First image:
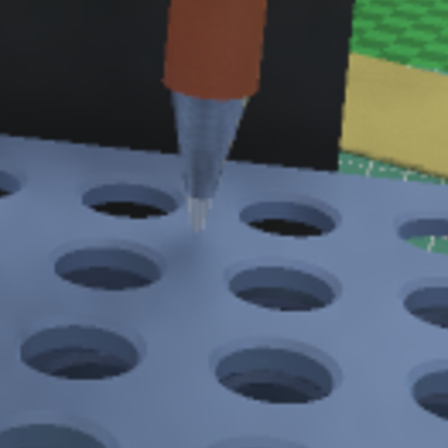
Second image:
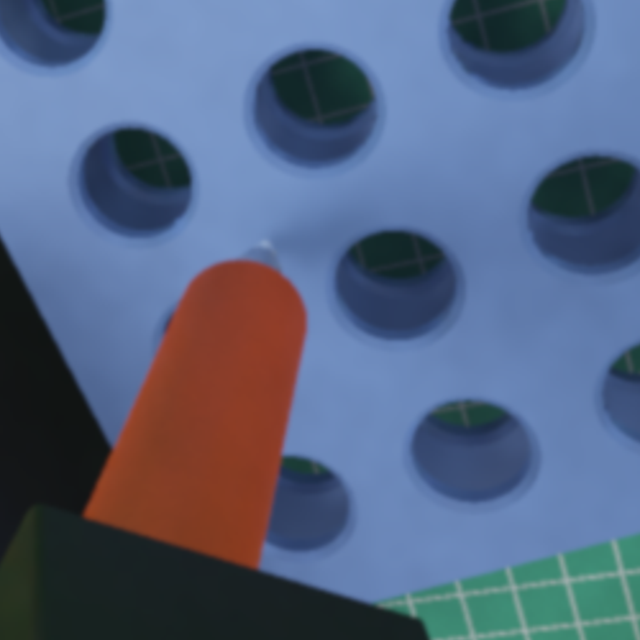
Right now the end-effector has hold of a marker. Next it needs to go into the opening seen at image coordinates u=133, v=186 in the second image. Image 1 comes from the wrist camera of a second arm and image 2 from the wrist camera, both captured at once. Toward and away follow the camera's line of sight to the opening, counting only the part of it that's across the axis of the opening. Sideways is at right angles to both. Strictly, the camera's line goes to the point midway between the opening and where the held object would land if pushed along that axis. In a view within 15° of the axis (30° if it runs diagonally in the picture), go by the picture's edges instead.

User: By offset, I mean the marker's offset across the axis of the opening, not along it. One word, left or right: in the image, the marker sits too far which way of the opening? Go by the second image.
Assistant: right
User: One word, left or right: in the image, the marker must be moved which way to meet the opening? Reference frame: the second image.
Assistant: left
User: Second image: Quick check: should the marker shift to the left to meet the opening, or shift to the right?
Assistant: It should shift to the left.
